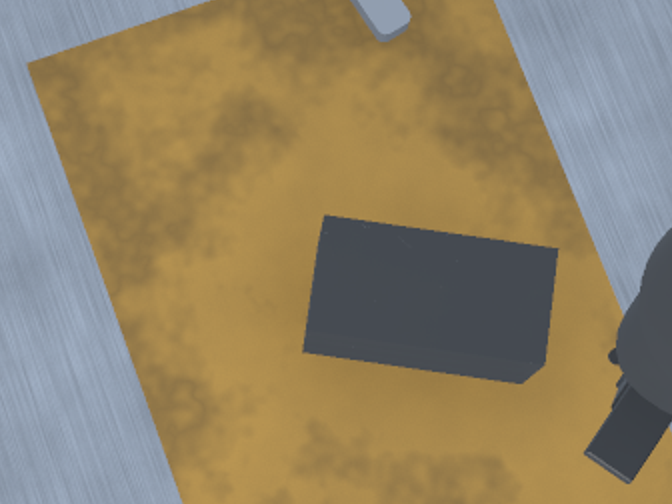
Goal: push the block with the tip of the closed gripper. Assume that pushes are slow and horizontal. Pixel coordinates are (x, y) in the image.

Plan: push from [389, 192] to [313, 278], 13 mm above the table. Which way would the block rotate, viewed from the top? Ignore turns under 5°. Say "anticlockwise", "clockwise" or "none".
anticlockwise
